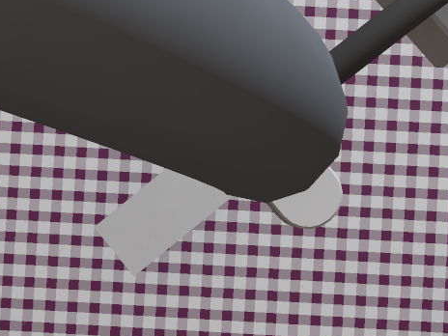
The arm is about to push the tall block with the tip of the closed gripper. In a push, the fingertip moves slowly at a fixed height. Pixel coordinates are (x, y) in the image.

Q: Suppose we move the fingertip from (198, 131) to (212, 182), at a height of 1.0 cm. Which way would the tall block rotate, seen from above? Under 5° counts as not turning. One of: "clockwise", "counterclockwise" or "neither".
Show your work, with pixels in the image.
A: In the image, it goes mostly down.
The center of mass is at (165, 211).
The push's line passes right of the center of mass.
Pushing down, right of the center of mass, turns it clockwise.
Answer: clockwise
